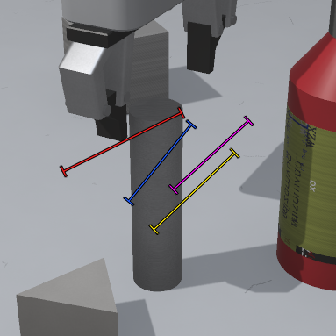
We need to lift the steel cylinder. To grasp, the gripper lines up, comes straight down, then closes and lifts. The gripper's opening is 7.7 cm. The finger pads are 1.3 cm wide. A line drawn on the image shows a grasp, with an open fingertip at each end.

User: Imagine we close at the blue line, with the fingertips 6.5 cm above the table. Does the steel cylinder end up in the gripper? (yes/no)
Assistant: yes
